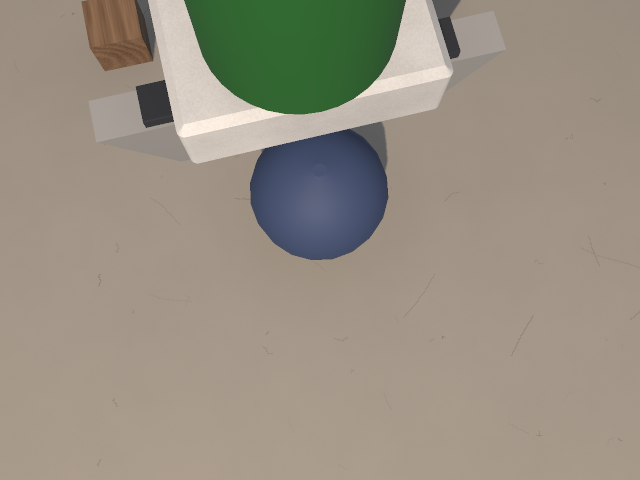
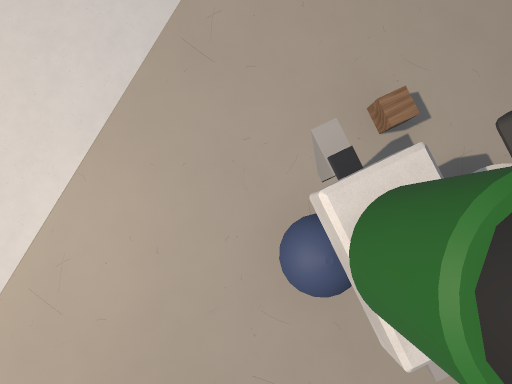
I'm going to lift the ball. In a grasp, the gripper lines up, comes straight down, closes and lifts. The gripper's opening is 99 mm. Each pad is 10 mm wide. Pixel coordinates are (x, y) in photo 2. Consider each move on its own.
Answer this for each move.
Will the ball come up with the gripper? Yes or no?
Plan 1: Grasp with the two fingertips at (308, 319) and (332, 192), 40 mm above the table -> Yes
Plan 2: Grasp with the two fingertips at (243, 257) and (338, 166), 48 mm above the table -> No
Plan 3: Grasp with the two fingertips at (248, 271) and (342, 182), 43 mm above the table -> No
